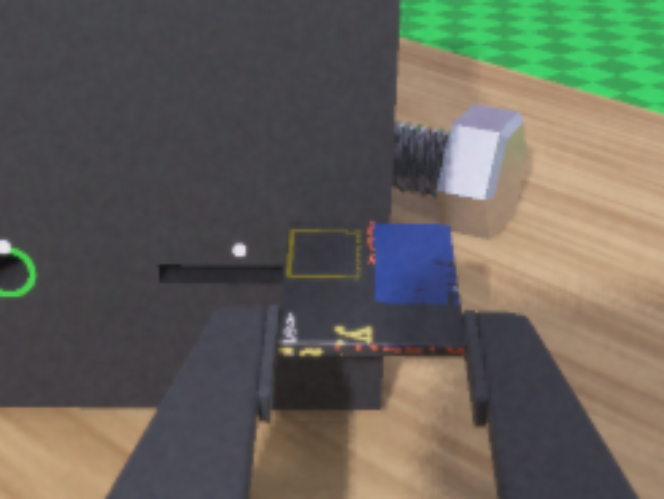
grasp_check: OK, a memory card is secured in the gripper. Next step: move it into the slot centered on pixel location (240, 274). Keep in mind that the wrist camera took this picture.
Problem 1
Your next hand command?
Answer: Swing the memory card's back end 3° towards the camera, pivoting on its leading end. Move the memory card 19.5 mm left and 9.8 mm away from the camera. Then slide it straight in.
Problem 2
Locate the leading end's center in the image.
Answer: [369, 228]
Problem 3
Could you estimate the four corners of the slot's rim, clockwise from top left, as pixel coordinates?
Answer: [158, 264], [321, 266], [320, 285], [159, 283]
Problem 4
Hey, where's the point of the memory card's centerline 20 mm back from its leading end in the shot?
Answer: [370, 299]
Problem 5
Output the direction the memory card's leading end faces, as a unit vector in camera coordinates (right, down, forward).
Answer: [0.01, -0.51, 0.86]
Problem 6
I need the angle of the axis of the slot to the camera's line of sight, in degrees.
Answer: 28
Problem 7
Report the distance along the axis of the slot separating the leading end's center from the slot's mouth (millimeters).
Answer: 3.2
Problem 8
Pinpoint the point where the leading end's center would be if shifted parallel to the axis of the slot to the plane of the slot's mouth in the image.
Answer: [368, 219]
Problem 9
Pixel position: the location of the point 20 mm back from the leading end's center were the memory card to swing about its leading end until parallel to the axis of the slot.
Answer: [375, 292]
